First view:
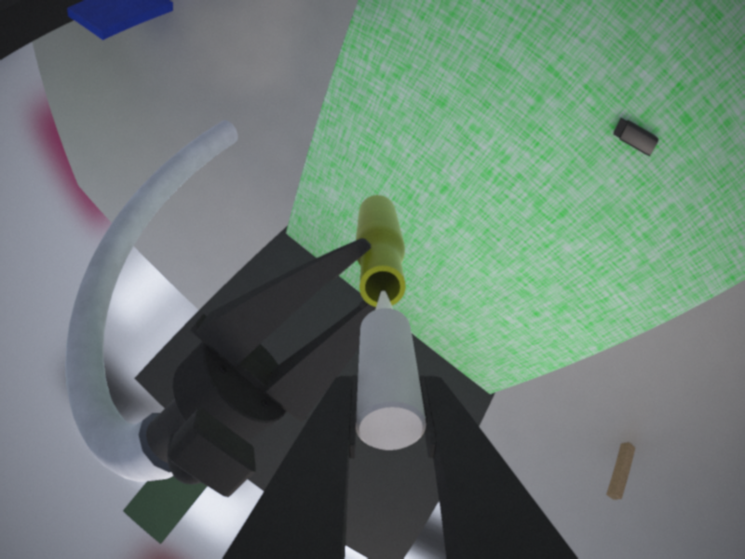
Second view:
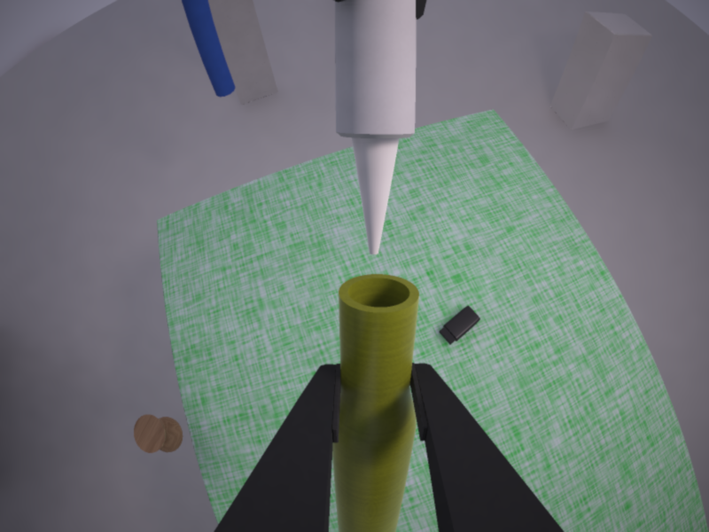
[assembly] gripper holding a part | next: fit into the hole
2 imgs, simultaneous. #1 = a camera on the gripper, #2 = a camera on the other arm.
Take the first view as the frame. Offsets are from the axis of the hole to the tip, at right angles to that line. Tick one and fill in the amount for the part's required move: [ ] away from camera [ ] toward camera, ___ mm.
Away from camera, 2.0 mm
